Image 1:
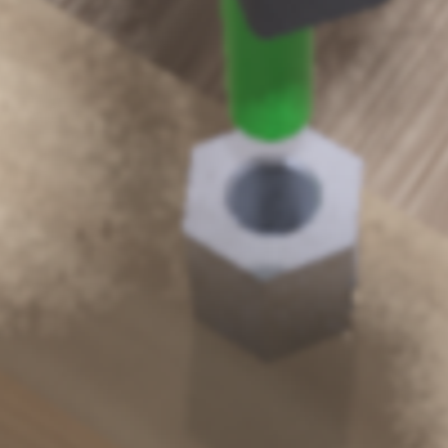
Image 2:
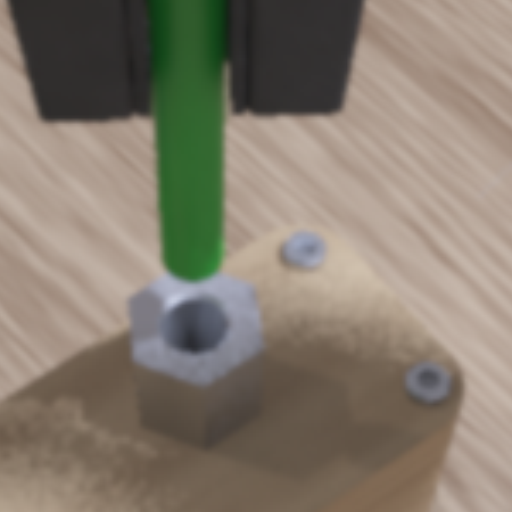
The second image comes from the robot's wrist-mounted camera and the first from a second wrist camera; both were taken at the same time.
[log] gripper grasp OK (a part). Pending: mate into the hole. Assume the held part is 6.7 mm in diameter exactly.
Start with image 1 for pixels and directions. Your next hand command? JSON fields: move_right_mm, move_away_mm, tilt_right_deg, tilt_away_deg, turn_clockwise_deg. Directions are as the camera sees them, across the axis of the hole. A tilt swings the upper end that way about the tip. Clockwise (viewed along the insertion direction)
{"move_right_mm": 0.0, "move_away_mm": 0.0, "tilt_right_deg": 0, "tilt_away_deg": 1, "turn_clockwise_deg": 0}
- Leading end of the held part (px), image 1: (270, 107)
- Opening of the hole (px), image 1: (273, 195)
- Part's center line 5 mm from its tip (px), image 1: (269, 63)
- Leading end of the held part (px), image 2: (192, 256)
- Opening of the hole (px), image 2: (194, 322)
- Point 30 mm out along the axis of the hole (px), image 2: (187, 112)
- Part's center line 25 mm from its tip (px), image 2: (188, 57)
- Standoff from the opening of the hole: 11.0 mm
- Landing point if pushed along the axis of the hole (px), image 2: (194, 322)
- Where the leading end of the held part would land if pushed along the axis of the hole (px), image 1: (273, 195)
